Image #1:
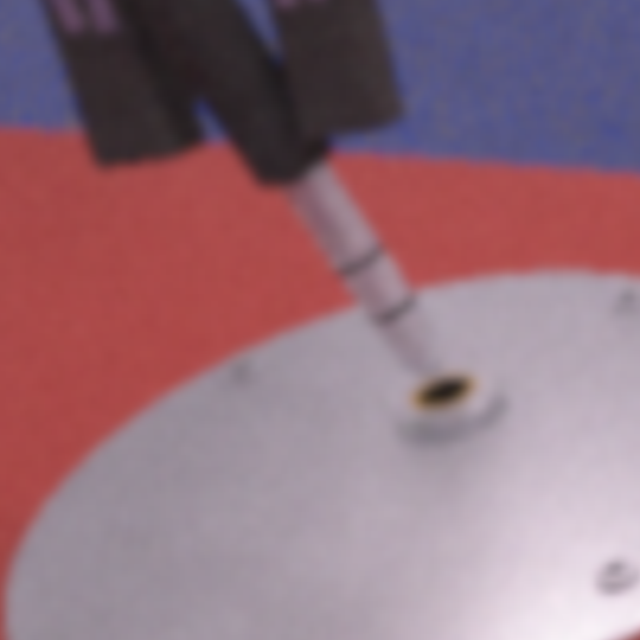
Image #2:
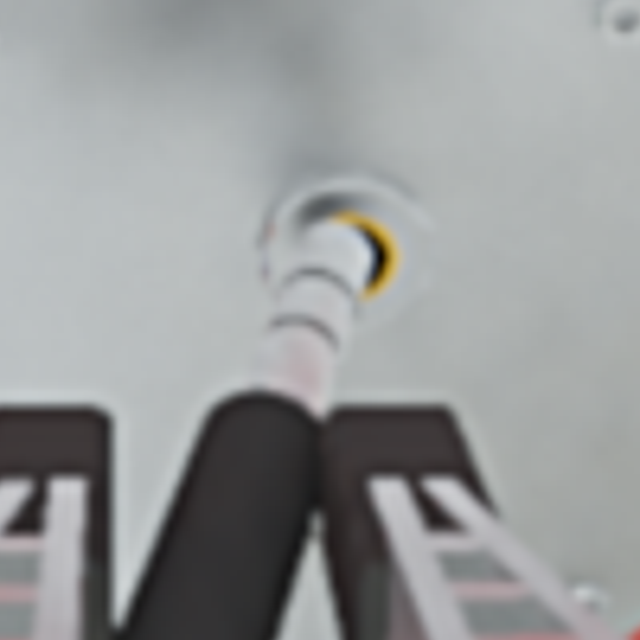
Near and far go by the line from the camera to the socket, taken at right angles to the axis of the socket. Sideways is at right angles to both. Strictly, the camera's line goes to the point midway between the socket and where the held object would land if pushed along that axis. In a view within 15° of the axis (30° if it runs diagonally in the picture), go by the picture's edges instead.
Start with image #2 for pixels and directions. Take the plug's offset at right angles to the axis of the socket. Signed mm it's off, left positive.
1.0 mm
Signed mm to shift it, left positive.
-1.0 mm
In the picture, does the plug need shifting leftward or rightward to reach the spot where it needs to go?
It needs shifting rightward.
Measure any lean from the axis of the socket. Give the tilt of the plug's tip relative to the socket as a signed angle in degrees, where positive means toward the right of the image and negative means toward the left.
+13°
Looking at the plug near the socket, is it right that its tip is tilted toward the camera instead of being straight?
No
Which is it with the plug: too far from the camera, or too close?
Too close to the camera, 2.8 mm.
